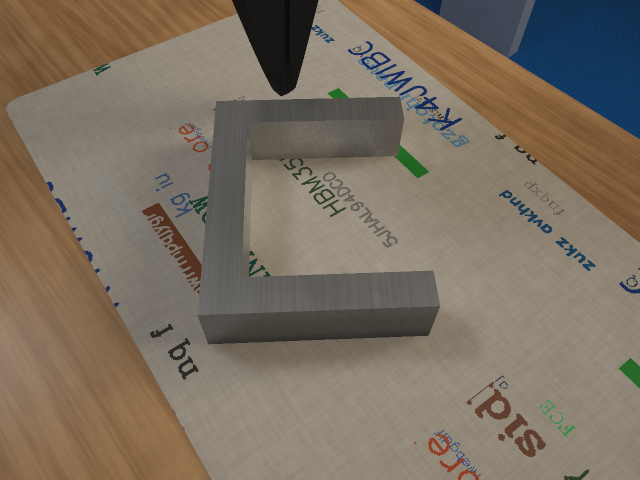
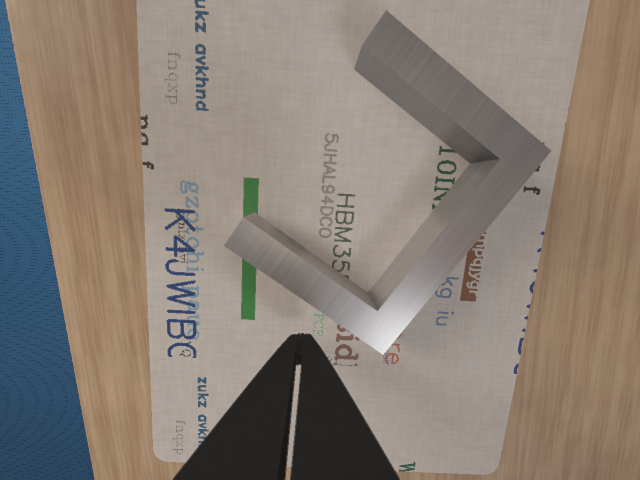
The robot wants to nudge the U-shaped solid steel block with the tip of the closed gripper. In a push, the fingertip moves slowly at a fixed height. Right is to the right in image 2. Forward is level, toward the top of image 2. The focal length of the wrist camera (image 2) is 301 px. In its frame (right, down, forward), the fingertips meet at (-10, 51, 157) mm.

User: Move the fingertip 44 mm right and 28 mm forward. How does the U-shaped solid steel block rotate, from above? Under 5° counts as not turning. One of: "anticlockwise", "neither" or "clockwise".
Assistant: anticlockwise

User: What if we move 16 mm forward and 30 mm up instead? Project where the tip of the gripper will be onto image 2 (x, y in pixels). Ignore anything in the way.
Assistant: (297, 337)

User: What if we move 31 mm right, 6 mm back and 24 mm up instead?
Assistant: (366, 376)

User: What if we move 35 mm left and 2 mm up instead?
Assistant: (233, 340)
